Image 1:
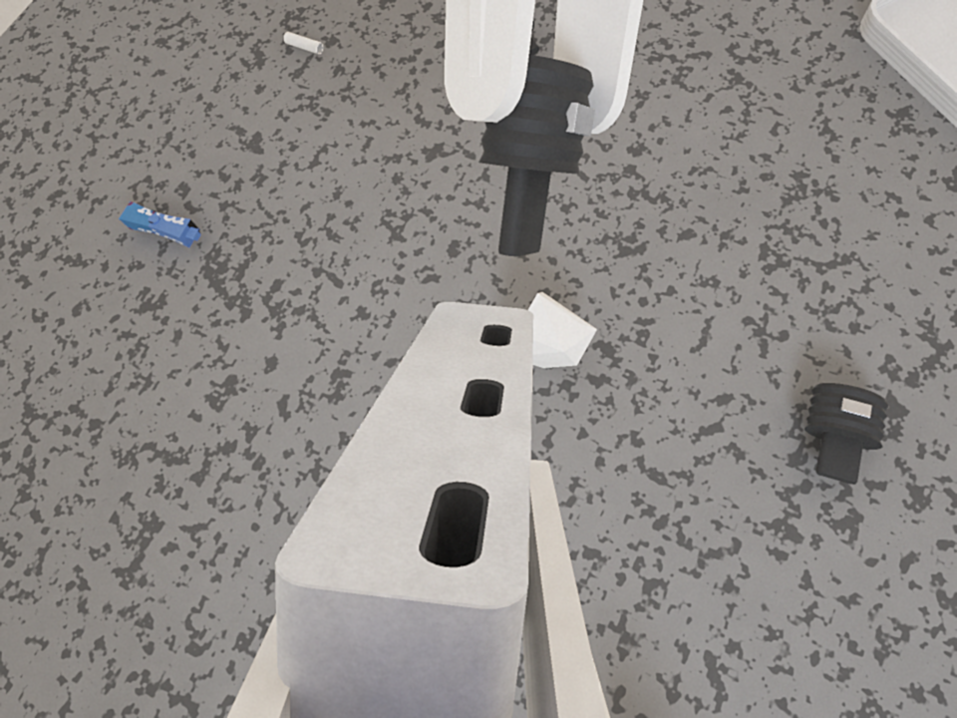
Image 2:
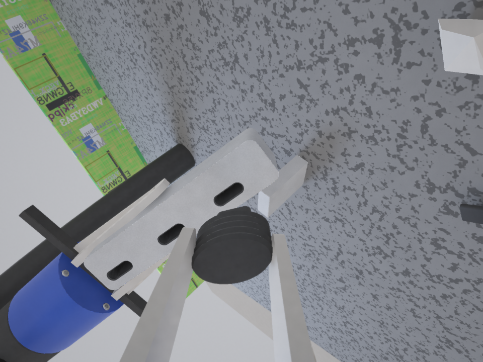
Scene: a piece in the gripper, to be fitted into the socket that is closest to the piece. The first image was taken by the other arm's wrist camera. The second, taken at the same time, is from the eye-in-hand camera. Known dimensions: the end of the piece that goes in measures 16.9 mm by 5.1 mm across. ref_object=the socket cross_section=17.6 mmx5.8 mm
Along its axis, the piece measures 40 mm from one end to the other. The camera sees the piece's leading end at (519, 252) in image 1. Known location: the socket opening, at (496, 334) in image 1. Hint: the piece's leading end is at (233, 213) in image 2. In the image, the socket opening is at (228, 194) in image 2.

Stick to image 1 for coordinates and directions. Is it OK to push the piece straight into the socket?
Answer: Not yet. Turn the piece 23° counterclockwise, as seen from its rear end. Shift the piece 3.5 mm left and 2.1 mm toward the camera. Then guide it straight in.
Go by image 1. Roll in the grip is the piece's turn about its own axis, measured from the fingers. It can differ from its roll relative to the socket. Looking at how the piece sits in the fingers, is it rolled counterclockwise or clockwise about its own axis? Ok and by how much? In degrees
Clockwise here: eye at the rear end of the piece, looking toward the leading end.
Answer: counterclockwise, 18°
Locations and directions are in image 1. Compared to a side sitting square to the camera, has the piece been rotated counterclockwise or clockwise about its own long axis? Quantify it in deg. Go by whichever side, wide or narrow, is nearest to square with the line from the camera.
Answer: clockwise, 23°
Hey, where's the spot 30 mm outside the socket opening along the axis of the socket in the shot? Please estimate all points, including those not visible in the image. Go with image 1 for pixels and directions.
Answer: (508, 206)
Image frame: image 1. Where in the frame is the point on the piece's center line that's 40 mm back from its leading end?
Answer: (544, 66)
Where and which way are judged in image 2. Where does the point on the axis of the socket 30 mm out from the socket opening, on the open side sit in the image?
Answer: (224, 219)
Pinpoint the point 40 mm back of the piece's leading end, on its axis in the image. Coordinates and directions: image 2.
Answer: (232, 261)
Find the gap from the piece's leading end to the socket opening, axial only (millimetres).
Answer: 19.7 mm
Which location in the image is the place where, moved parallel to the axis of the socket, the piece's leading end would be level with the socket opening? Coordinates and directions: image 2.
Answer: (235, 197)
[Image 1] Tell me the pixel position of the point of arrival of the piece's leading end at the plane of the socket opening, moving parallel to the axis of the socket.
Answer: (511, 333)
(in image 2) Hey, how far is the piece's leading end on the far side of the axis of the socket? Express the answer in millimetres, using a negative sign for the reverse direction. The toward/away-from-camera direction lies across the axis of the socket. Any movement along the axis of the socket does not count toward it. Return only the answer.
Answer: 0.9
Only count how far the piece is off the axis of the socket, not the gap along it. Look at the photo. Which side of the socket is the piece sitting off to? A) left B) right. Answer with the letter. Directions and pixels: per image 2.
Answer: B
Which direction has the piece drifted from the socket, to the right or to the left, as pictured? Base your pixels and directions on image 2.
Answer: It has drifted to the right.
